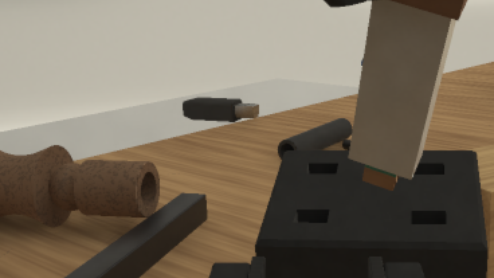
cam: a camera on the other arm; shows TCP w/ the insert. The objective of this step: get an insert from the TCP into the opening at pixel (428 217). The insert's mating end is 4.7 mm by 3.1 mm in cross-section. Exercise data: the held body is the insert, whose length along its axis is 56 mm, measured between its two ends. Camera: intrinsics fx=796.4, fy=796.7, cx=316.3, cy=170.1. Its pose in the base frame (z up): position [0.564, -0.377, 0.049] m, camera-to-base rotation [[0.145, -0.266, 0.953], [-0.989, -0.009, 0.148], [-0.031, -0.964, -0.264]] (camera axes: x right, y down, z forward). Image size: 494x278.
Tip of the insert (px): [380, 178]
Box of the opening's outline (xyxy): [411, 210, 446, 224]
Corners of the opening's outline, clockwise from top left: [411, 210], [445, 210], [446, 224], [411, 223]
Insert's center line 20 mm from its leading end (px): [401, 75]
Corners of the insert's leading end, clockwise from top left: [369, 166], [399, 176], [392, 191], [362, 181]
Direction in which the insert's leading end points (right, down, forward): [-0.07, 0.66, 0.75]
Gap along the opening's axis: 9.7 mm
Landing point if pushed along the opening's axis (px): [382, 234]

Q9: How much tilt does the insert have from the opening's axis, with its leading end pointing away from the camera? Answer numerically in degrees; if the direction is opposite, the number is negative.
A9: +18

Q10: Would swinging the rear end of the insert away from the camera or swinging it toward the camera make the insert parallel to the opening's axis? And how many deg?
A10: 18° away

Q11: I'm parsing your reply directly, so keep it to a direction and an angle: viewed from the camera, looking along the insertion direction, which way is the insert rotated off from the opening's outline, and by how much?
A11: clockwise 15°

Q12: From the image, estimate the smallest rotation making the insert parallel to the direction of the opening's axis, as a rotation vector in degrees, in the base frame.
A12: [-10, 18, -2]

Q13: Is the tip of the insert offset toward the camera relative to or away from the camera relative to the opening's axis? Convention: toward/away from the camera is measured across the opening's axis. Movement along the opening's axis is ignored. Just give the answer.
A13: Toward

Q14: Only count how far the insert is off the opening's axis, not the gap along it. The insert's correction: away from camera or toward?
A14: Away from the camera.

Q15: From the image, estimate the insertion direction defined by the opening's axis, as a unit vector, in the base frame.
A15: [0.25, 0.00, -0.97]

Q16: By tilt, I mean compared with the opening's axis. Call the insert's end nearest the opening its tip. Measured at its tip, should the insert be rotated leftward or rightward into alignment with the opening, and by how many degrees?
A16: Rightward, 9°

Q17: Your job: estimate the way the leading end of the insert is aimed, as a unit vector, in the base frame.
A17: [0.53, 0.18, -0.83]

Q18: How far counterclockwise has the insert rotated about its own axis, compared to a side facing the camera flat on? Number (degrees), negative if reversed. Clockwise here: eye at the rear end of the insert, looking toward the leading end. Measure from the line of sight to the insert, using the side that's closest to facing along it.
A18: -10
